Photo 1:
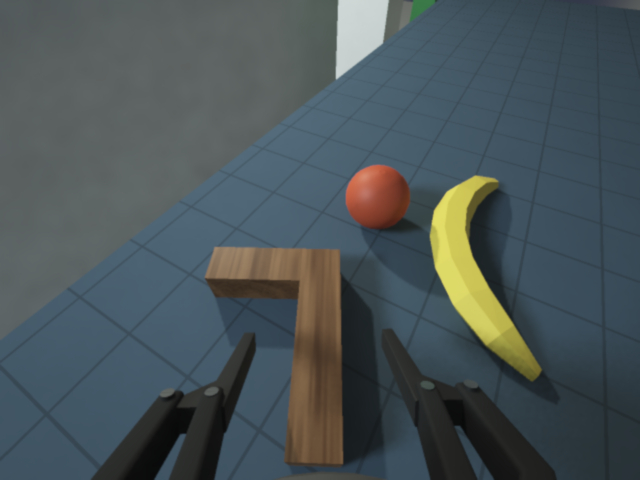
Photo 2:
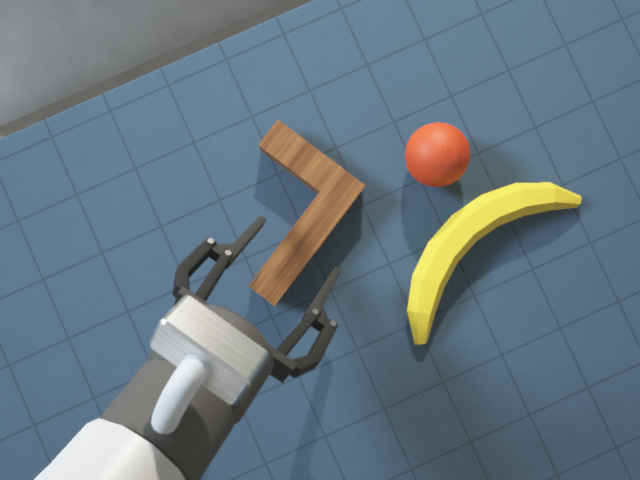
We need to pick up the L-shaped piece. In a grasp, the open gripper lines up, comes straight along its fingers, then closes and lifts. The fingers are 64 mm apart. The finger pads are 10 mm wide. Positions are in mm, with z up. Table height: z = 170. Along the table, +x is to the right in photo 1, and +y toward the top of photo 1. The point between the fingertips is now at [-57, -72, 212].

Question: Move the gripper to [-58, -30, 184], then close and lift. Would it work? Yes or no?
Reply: Yes

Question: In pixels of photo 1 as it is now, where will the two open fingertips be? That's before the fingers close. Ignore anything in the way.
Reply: [269, 296] and [365, 293]

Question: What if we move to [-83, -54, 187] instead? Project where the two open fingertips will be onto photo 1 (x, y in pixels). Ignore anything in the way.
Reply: [223, 328] and [328, 325]

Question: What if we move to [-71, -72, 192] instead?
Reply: [236, 355] and [350, 352]

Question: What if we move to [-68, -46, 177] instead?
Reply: [252, 323] and [350, 321]

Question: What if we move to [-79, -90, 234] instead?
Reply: [185, 364] and [340, 360]
